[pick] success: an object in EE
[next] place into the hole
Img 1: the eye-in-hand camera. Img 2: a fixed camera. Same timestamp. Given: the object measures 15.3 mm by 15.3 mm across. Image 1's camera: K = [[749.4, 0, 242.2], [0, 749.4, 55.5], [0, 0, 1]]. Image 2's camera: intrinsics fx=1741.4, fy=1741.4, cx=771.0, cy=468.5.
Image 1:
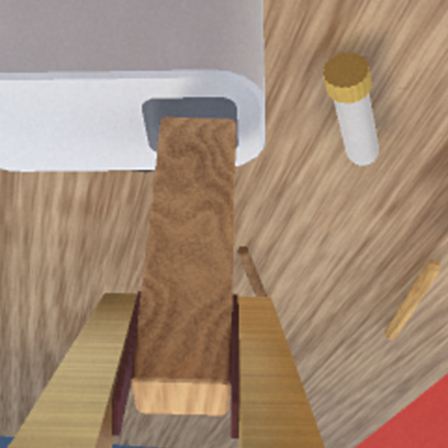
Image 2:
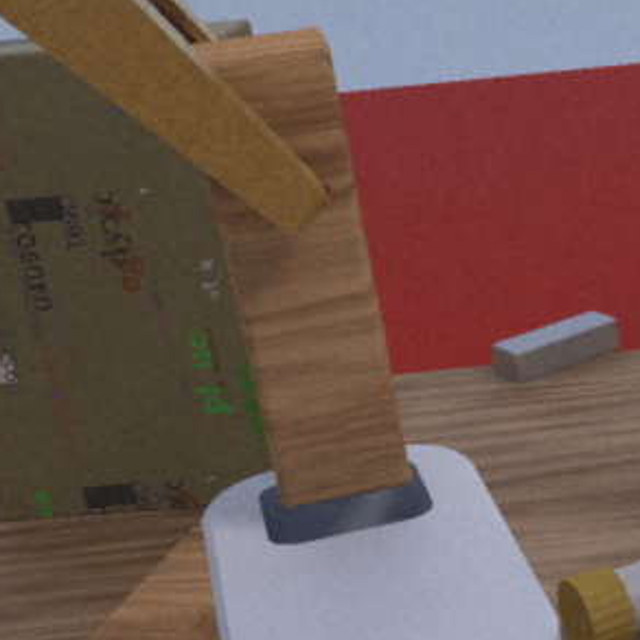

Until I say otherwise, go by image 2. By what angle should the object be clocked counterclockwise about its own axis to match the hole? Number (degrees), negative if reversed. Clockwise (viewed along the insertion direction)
4

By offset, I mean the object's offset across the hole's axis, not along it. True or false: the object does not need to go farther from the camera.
True

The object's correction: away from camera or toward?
Toward the camera.

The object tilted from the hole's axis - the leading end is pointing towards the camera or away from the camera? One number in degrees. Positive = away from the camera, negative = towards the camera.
1

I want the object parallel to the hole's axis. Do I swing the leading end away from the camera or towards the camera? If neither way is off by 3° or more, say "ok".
ok

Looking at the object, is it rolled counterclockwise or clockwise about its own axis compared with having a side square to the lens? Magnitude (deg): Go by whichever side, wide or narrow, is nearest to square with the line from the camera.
0°

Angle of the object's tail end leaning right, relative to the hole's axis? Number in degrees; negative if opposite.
0
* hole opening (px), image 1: [191, 126]
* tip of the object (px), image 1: [198, 139]
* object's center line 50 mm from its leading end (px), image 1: [182, 388]
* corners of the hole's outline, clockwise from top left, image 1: [139, 98], [236, 96], [239, 153], [150, 154]
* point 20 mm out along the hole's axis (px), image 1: [186, 210]
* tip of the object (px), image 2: [344, 473]
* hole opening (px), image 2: [344, 500]
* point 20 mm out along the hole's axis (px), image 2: [313, 345]
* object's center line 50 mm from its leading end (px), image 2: [257, 61]
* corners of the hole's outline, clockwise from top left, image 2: [255, 488], [411, 455], [438, 513], [270, 550]
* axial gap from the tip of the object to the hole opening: 2.8 mm
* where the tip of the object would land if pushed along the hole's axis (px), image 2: [348, 494]
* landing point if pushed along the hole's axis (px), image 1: [199, 128]
